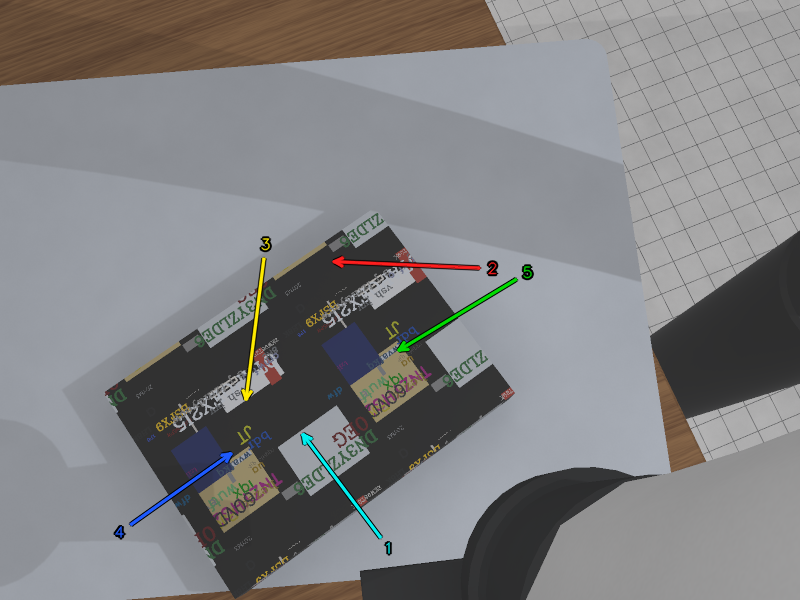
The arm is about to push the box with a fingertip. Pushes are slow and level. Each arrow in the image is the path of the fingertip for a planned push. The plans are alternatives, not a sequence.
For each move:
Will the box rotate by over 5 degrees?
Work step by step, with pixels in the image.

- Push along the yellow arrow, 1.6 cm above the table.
Center of mass: [311, 395]
Path: [263, 258] to [246, 398]
Looking along the push, its line passes 3.8 cm right of the center of mass.
Pushing on the right turns it counterclockwise.
Answer: Yes.

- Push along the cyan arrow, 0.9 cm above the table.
Center of mass: [311, 395]
Path: [380, 537] to [303, 434]
Looking along the push, its line passes 1.7 cm left of the center of mass.
Pushing on the left turns it clockwise.
Answer: Yes.
